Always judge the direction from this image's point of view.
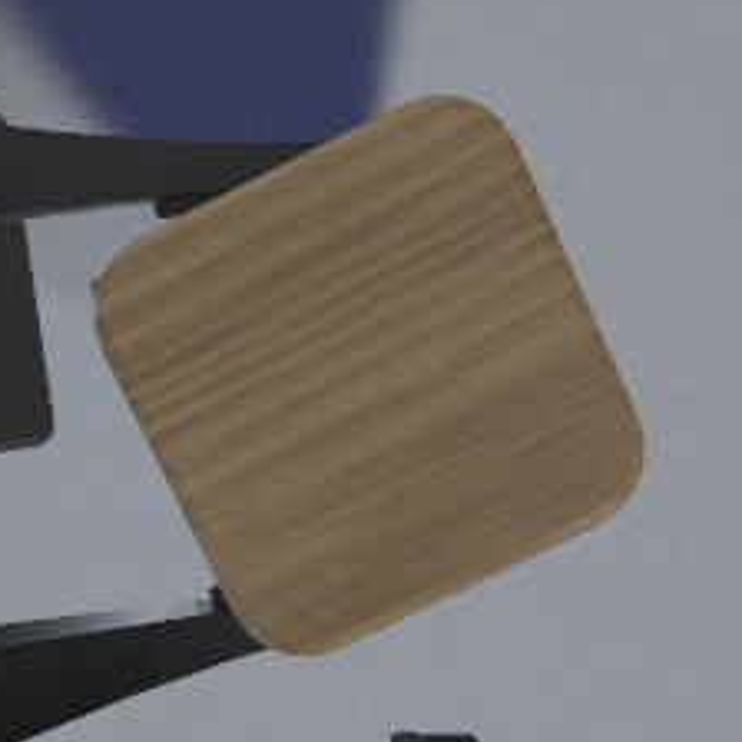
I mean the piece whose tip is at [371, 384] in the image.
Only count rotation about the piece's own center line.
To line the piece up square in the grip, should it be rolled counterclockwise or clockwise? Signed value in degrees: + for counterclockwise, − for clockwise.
-19
